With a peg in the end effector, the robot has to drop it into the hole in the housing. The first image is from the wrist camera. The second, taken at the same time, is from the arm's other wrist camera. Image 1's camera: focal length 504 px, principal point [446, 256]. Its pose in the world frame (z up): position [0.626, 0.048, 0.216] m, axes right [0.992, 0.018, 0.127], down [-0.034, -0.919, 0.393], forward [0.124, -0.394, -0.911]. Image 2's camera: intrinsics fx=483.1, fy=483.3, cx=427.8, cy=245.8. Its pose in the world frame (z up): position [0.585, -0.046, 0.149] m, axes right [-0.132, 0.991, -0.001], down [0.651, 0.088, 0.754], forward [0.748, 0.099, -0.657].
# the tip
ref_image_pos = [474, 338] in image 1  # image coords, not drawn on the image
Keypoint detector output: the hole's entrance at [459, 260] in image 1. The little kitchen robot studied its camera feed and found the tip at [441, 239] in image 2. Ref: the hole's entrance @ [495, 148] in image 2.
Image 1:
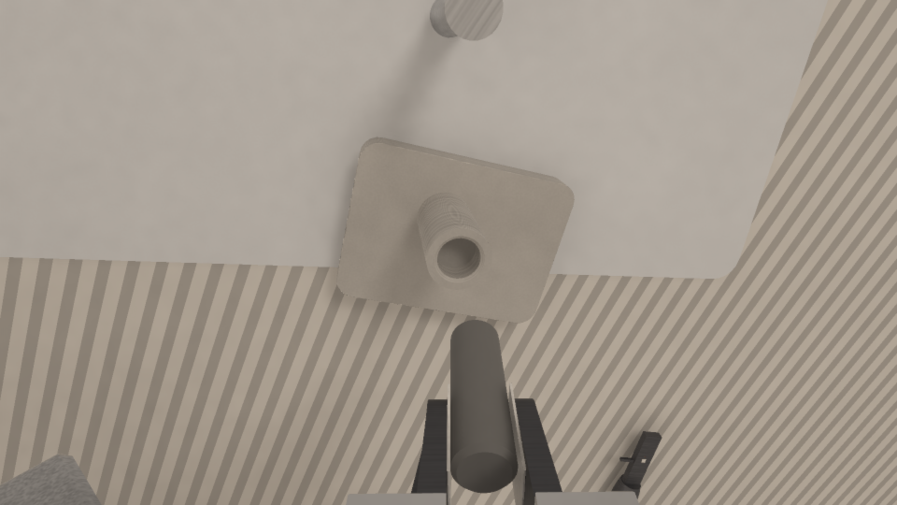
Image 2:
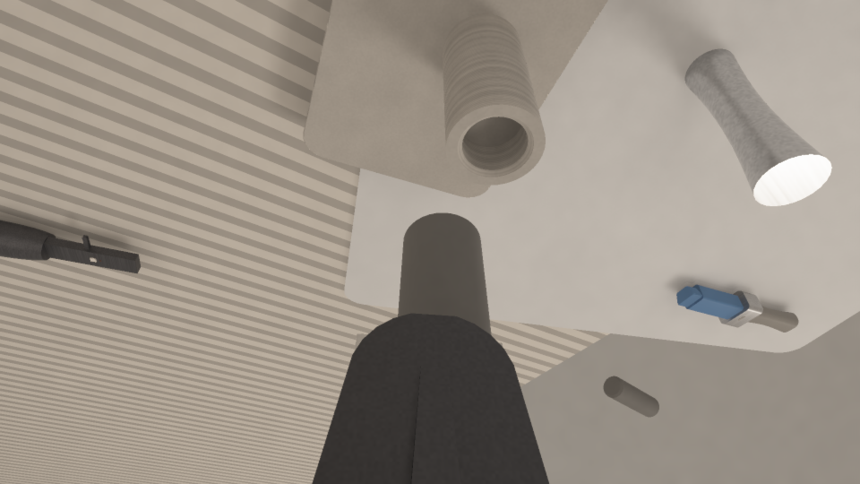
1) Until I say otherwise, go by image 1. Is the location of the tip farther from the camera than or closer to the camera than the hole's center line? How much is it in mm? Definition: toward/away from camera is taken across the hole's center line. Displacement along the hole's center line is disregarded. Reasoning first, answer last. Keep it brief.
Image 1: tip at [474, 338], hole at [459, 260]
Image 2: tip at [441, 239], hole at [495, 148]
Let g be the gap along the axis, d the offset away from image 1's camera, and s the offset to the right in image 1
s ≈ -3.8 mm
In image 1 it looks 23.7 mm out along the axis: 0.43 g + 0.9 d + 0.02 s = 23.7
In image 2 it looks 15.1 mm out along the axis: 0.62 g - 0.01 d + 0.79 s = 15.1
Solving: g = 29.4 mm, d = 12.4 mm
Answer: farther, 12.4 mm
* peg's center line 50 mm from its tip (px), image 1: [484, 470]
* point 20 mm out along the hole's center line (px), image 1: [469, 285]
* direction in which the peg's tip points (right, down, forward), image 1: [0.01, -0.42, 0.91]
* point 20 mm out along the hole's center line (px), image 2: [504, 208]
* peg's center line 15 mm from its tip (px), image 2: [443, 297]
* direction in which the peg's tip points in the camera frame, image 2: [0.01, -0.66, 0.75]
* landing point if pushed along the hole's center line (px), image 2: [439, 143]
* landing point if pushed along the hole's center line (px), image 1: [459, 293]

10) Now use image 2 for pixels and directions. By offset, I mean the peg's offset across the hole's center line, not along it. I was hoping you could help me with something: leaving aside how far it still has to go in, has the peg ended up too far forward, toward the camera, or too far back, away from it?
forward

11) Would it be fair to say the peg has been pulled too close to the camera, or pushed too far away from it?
pulled
